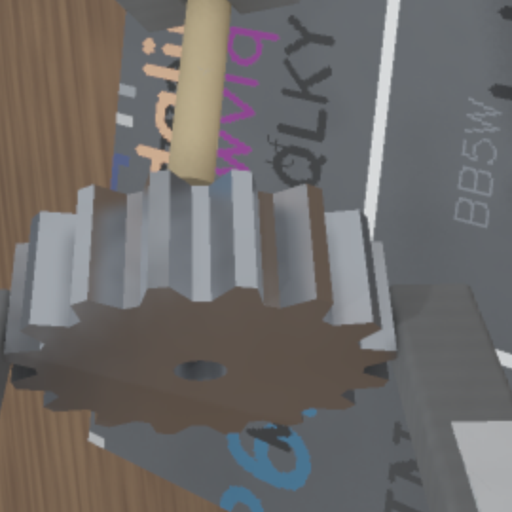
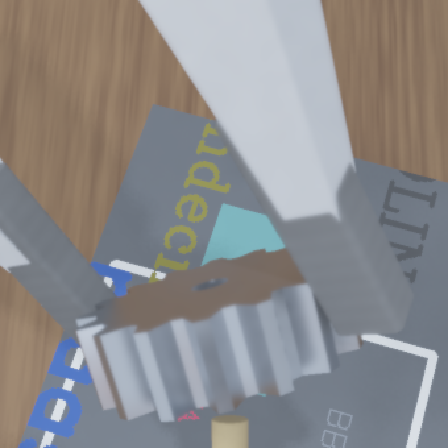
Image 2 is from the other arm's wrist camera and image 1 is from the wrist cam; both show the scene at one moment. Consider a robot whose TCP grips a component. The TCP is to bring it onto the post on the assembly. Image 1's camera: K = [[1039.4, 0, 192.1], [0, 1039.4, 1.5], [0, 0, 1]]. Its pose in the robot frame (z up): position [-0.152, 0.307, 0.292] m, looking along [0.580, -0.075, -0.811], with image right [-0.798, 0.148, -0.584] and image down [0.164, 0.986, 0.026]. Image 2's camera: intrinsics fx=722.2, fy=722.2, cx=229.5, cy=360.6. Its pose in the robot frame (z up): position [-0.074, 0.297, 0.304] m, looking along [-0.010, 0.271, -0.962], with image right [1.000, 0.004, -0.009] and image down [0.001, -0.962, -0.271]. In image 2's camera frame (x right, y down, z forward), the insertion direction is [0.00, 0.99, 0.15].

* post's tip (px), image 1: [190, 183]
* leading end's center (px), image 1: [199, 263]
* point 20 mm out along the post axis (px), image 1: [171, 358]
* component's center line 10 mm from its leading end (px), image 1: [200, 346]
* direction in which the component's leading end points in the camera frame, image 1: [-0.01, -0.76, 0.65]
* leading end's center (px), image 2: [230, 360]
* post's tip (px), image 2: [229, 419]
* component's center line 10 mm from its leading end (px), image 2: [214, 301]
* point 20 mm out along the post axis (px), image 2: [229, 291]
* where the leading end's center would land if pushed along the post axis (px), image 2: [230, 414]
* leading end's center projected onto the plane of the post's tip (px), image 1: [206, 190]
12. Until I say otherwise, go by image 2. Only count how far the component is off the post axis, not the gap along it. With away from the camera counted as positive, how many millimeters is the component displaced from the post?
4 mm
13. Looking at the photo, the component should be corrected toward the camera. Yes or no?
Yes
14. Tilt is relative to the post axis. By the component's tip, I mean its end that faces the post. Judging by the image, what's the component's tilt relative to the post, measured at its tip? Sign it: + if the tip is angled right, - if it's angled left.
15°
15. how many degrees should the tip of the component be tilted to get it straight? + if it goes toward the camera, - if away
+9°
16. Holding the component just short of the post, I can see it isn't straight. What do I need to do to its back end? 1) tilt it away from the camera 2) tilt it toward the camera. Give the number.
1
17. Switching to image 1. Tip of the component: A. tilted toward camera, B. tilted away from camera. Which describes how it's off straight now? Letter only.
B
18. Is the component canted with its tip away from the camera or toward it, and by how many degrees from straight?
Tip away from the camera, 16°
